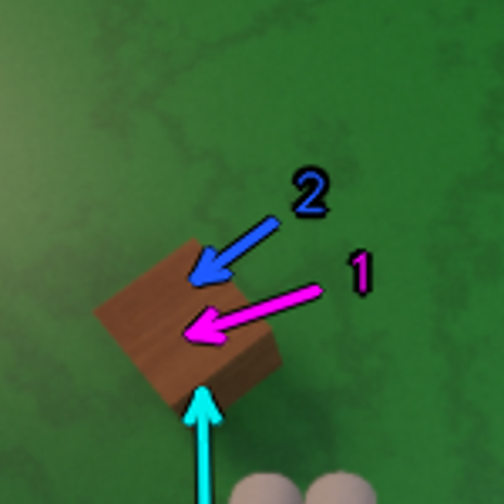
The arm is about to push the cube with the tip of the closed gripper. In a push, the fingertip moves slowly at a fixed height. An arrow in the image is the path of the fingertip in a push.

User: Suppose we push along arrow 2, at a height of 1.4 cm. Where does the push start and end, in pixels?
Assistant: From [272, 222] to [196, 279]

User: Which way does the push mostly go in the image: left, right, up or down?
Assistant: left

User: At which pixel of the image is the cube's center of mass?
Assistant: [193, 339]

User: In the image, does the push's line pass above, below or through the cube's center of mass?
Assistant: Above it

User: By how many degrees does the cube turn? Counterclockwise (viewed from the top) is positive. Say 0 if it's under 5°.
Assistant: 26
